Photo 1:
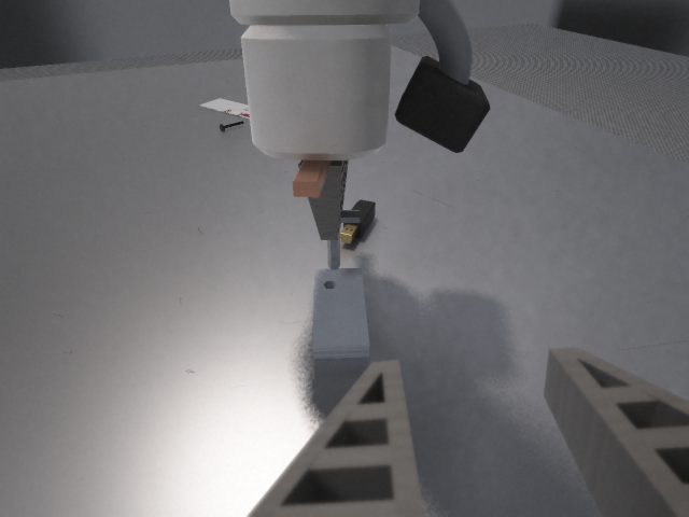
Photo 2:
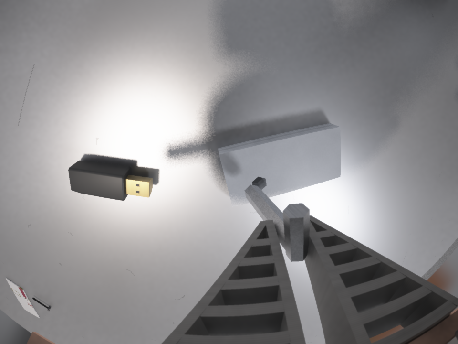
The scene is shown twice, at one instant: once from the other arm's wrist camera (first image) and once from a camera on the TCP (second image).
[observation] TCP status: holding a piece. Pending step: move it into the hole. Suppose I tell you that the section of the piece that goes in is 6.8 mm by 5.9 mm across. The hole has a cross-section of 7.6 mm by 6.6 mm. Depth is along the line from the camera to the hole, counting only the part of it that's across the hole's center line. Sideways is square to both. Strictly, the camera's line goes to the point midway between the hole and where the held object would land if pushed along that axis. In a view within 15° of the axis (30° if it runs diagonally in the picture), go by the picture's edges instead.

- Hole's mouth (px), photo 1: [330, 284]
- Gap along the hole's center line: 8.9 mm
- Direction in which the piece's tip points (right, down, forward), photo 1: [-0.01, 0.69, 0.72]
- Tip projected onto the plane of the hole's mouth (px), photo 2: [247, 181]
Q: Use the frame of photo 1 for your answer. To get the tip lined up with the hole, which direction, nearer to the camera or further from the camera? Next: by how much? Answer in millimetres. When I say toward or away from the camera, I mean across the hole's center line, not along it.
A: Nearer, 5.4 mm
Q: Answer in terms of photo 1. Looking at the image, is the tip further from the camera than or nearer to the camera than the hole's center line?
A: Further
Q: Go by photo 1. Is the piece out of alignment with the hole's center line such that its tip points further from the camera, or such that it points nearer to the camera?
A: Further
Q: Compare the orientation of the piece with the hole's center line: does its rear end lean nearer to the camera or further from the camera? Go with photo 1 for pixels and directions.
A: Nearer
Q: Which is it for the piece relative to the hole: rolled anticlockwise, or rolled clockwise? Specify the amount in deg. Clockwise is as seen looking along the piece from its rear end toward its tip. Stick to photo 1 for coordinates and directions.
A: 0°
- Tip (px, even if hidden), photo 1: [334, 266]
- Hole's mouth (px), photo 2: [259, 183]
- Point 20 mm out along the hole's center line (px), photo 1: [329, 256]
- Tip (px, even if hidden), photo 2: [251, 191]
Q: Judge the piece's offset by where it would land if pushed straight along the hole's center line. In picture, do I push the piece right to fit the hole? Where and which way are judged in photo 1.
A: No
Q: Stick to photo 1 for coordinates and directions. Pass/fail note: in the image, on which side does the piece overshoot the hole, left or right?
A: Right
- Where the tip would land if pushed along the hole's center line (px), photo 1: [334, 278]
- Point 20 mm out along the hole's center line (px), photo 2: [271, 206]
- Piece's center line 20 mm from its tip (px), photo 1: [333, 240]
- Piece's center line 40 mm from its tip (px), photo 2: [303, 253]
